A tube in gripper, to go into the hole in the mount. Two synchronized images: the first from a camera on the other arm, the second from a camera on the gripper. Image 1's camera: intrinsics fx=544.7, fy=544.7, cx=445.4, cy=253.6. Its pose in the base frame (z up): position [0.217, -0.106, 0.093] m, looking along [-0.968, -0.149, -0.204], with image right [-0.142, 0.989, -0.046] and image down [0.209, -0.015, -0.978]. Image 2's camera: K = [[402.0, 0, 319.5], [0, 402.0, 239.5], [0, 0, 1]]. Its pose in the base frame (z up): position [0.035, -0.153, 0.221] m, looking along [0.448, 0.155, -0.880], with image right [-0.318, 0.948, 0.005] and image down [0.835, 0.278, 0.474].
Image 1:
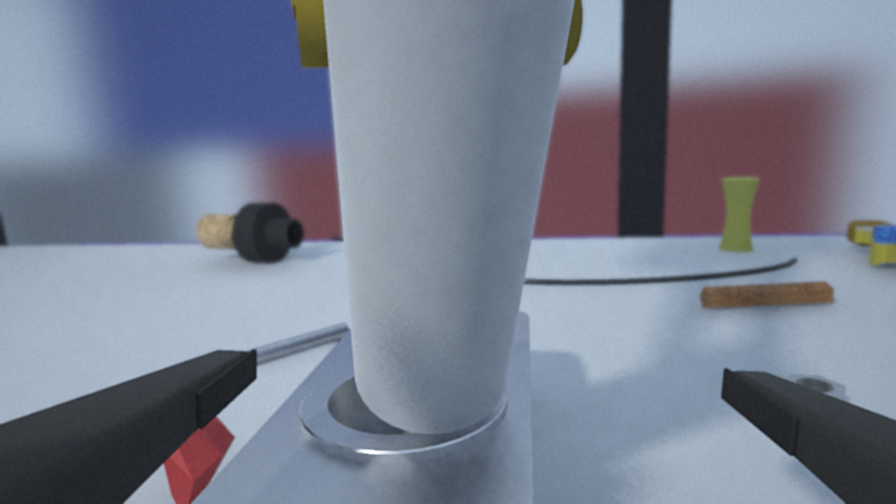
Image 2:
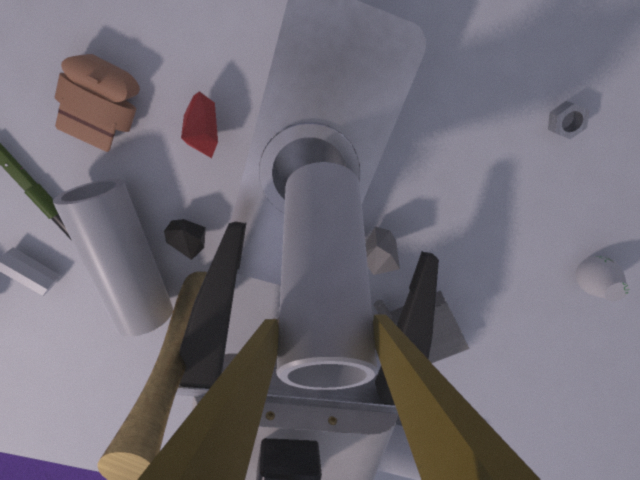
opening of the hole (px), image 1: [404, 394]
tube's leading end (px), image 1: [431, 368]
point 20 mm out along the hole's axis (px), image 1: [399, 316]
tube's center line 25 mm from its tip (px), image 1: [435, 287]
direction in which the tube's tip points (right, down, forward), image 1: [-0.05, 0.79, 0.61]
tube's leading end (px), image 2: [322, 189]
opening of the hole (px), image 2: [309, 174]
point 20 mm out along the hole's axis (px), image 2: [308, 189]
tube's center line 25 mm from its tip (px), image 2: [323, 231]
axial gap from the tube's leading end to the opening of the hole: 0.80 cm
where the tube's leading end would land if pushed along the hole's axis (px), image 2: [322, 183]
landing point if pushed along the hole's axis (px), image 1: [433, 399]
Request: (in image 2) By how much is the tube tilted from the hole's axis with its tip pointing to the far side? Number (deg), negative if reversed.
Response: -27
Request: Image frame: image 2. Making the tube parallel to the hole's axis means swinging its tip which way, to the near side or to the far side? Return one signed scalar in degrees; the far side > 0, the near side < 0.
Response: 27
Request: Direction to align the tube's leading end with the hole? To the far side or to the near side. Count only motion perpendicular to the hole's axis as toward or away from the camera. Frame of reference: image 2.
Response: near side
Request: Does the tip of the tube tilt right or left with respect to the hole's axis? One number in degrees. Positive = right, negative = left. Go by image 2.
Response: -1
